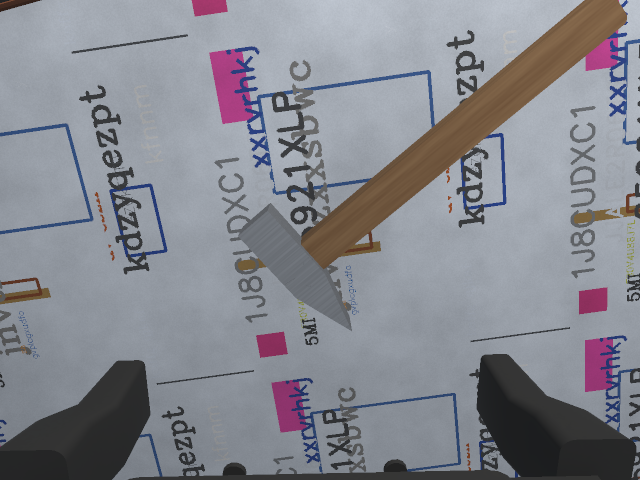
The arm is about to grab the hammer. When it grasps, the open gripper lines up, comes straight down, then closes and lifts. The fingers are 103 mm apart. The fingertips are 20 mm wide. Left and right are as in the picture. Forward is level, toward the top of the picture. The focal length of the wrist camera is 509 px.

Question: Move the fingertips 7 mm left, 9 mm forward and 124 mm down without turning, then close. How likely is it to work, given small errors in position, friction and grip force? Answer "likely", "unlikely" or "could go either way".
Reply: unlikely

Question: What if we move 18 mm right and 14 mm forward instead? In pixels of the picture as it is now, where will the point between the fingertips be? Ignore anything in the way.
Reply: (371, 344)

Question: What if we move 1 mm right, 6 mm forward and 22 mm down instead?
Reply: (317, 336)
